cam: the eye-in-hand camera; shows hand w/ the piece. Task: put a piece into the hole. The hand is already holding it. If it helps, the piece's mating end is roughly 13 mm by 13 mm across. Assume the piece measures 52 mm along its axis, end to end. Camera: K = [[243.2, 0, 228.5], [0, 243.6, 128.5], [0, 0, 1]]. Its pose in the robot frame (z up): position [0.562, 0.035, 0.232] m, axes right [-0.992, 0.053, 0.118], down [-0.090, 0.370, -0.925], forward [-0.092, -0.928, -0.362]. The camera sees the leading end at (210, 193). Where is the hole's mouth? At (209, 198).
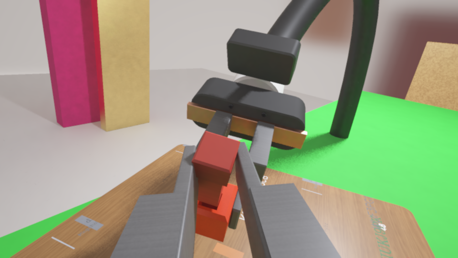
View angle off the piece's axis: 23°
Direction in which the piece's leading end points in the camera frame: [-0.12, 0.60, 0.79]
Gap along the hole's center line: 4.9 mm
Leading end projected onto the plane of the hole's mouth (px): (210, 198)
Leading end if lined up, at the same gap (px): (210, 193)
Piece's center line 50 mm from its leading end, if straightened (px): (218, 132)
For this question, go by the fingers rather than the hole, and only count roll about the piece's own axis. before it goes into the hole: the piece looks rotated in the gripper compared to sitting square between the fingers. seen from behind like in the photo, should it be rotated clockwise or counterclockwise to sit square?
counterclockwise
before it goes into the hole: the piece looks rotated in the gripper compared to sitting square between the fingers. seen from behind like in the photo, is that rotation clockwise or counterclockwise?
clockwise
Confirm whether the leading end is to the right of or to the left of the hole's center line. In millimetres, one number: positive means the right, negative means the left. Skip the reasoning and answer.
0.1
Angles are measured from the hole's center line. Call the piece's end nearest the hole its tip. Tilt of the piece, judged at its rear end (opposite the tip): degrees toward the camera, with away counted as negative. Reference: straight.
14°
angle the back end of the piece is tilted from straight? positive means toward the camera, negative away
+14°
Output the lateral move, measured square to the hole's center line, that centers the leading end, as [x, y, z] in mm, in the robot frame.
[0.1, 0.0, 0.0]
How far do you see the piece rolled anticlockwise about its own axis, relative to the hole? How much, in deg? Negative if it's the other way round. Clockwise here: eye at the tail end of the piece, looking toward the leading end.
1
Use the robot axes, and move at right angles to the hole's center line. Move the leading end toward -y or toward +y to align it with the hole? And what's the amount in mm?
0.0 mm
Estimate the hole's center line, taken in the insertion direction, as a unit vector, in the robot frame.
[0.00, -0.28, -0.96]
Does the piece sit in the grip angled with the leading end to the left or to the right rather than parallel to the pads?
Left
